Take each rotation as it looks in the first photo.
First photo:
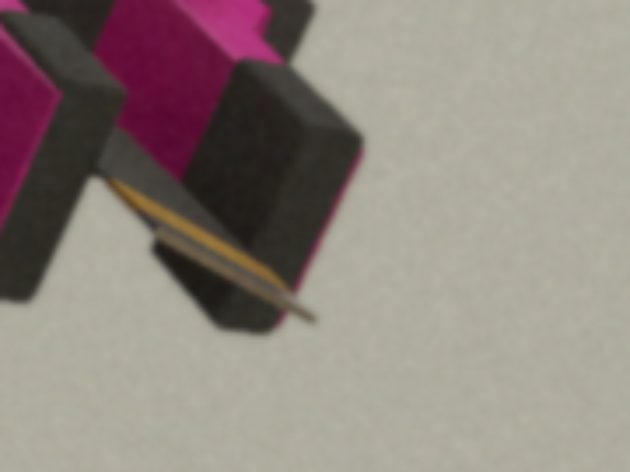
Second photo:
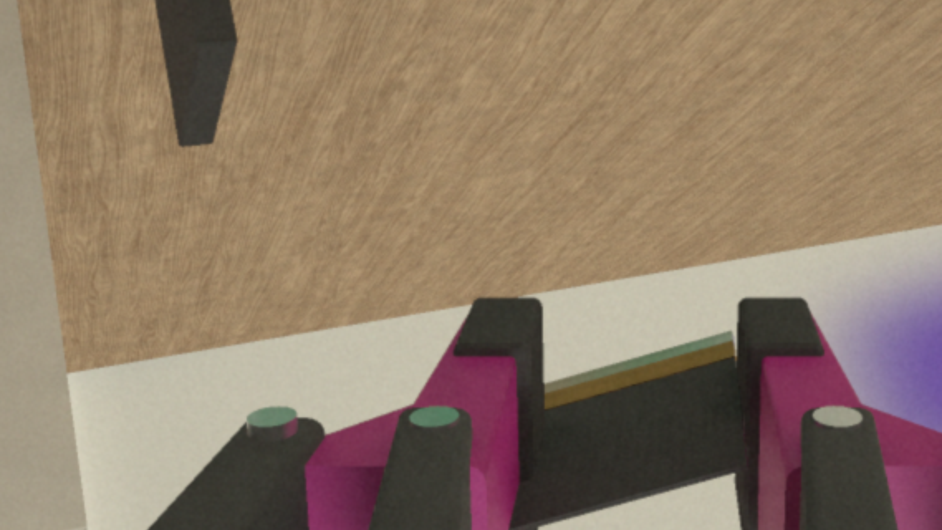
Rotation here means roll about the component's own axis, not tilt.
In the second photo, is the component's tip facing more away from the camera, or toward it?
away

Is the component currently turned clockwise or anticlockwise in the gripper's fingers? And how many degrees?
17 degrees clockwise

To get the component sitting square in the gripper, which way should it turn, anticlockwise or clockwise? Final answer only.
anticlockwise
